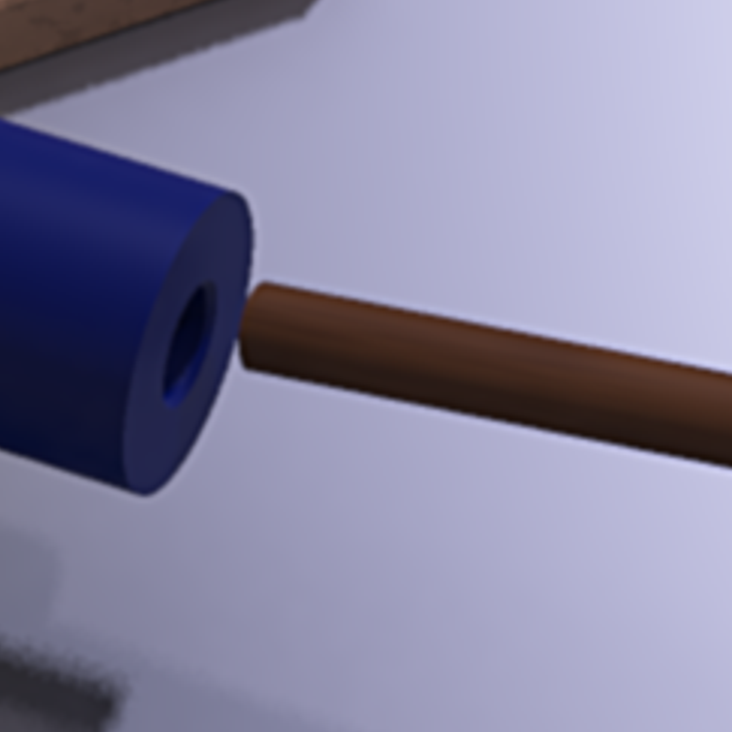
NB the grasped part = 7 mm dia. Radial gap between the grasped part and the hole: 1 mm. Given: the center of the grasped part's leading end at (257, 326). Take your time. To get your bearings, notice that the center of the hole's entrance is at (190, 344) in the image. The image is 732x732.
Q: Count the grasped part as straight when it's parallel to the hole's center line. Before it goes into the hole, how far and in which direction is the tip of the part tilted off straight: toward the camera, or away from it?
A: 6° away from the camera

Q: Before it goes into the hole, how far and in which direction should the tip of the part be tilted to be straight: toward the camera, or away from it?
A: 6° toward the camera

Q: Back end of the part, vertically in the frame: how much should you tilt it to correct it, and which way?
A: 6°, down

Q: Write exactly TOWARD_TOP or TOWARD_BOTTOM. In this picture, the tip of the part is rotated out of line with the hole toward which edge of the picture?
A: TOWARD_BOTTOM
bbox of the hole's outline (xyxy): [165, 287, 214, 400]
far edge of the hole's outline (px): (206, 349)
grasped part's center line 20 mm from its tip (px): (504, 375)
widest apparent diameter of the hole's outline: 119 px
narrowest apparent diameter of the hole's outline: 34 px
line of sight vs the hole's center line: 74 degrees
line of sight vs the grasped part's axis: 68 degrees
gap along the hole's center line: 4.2 mm
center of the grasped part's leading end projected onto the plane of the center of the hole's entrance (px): (206, 310)
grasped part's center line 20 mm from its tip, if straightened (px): (505, 404)
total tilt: 9 degrees
